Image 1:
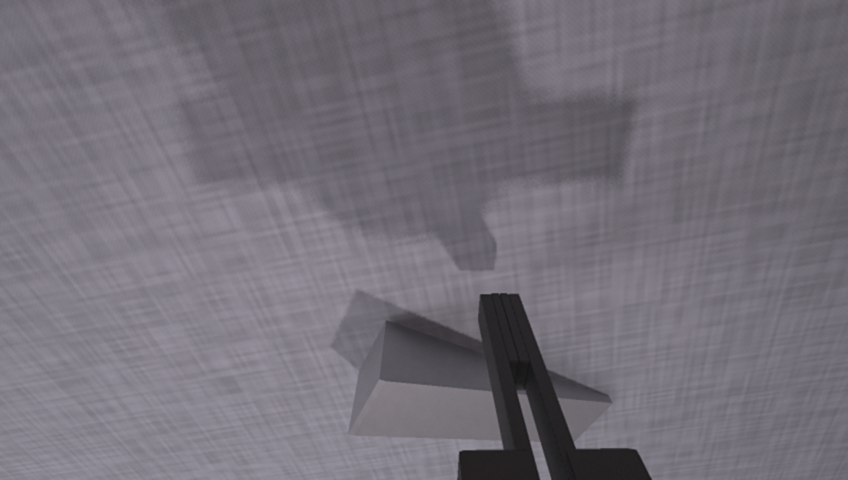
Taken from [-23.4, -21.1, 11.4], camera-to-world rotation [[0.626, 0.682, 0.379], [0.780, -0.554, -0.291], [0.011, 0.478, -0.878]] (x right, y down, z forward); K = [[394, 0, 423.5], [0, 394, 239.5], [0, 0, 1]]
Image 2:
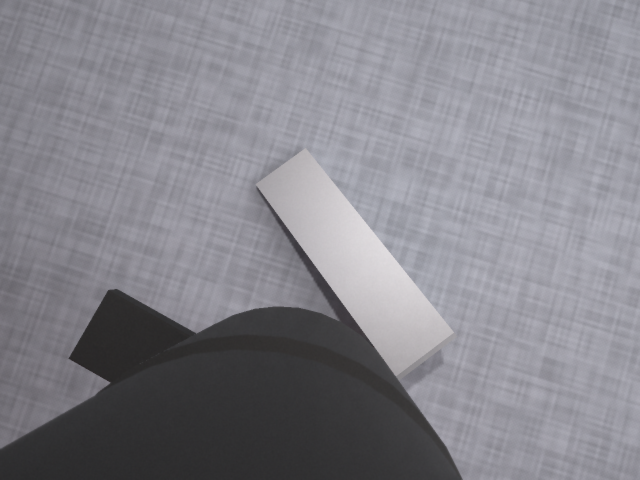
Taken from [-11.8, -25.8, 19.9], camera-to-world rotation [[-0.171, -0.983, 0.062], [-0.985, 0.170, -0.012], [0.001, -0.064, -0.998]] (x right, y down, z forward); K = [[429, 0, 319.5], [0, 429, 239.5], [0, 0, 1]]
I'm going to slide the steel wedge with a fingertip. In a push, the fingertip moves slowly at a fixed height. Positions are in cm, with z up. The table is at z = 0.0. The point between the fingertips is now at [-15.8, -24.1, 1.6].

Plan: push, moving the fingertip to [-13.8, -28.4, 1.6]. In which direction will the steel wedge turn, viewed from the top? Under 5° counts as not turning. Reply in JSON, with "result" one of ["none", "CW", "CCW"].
{"result": "CCW"}

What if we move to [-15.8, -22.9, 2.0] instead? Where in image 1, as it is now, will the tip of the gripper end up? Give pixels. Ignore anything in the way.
[533, 294]

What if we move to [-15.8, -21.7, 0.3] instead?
[553, 244]

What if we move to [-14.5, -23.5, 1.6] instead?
[536, 321]

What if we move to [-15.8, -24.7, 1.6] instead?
[481, 315]
